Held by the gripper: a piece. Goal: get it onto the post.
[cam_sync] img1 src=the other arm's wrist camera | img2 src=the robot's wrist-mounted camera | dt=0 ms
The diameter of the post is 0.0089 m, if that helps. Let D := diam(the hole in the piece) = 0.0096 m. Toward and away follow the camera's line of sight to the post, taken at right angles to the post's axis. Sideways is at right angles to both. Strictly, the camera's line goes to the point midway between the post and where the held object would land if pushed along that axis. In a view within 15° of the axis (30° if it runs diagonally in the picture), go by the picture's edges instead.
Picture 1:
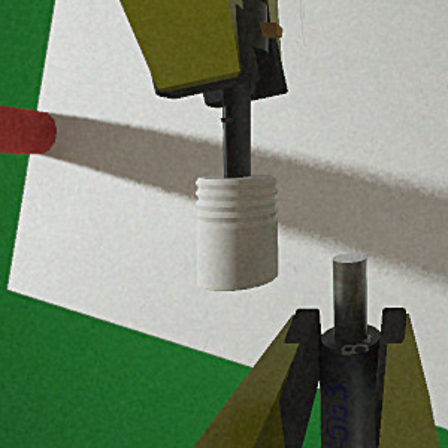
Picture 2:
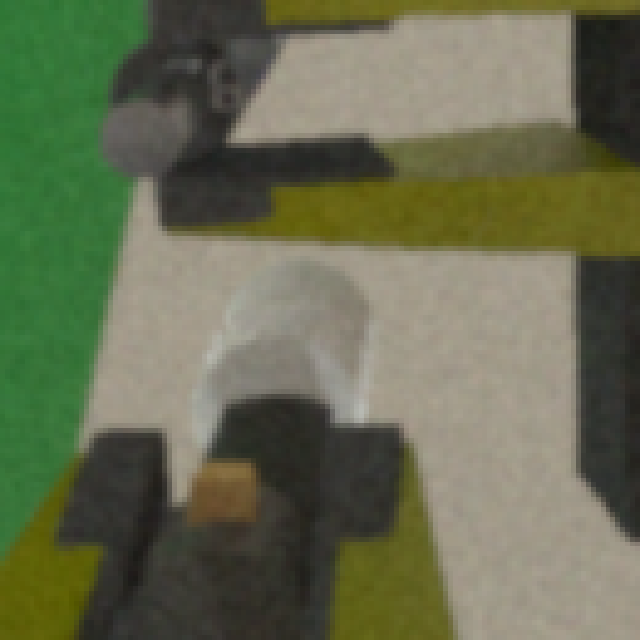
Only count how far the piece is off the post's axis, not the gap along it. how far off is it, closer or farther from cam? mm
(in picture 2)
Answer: farther, 12.1 mm

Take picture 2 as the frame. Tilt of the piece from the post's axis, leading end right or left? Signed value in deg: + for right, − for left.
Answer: 1

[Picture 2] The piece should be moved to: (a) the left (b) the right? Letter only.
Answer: a
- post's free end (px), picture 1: (349, 257)
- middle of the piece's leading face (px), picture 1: (239, 278)
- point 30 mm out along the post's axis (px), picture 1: (347, 143)
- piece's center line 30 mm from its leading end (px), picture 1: (237, 142)
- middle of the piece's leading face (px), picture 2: (299, 330)
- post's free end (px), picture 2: (140, 140)
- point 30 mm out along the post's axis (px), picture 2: (72, 217)
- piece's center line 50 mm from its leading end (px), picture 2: (236, 564)
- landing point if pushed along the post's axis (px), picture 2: (299, 329)
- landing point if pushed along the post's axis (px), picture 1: (239, 280)
